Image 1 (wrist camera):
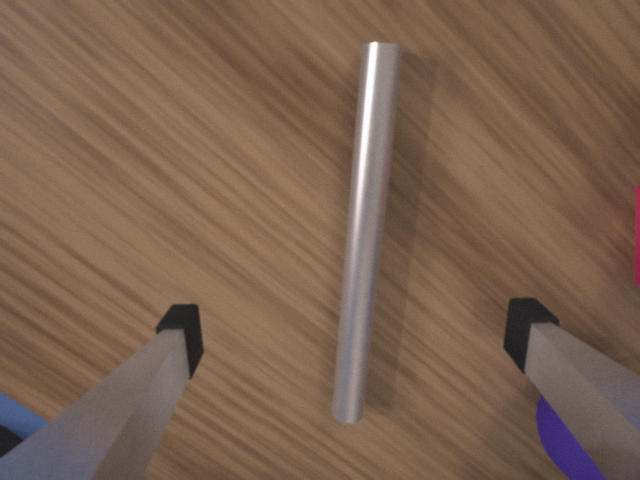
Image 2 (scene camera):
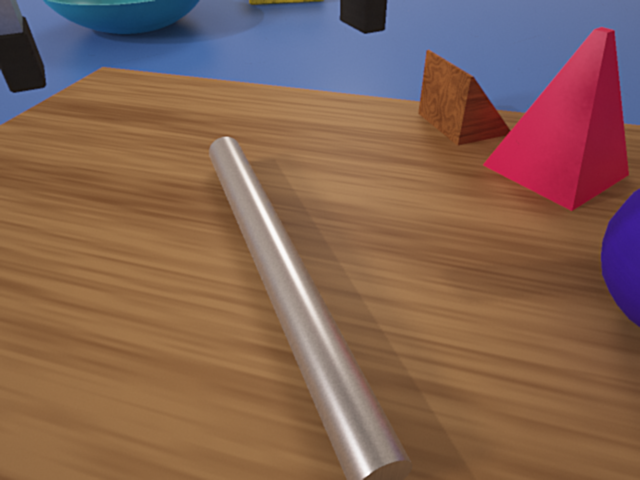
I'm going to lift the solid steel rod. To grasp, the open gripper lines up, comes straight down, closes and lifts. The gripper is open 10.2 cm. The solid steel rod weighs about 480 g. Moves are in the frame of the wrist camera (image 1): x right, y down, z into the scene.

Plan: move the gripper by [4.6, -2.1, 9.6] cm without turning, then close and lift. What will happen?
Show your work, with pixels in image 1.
Open fingertips: [331, 255] and [513, 252]
Their height above the table: 0.4 cm
Way in: clear.
The fingers overlap it by 1.5 cm from their tips.
Width at the pads: 1.9 cm
Once gripped, the pads press on it head-on.
Weight: about 480 g
Center of mass: [362, 254], 0.2 cm horizontally from the middle of where it's gripped
The pads can hold that.
Answer: It's held firmly, and lifts cleanly.
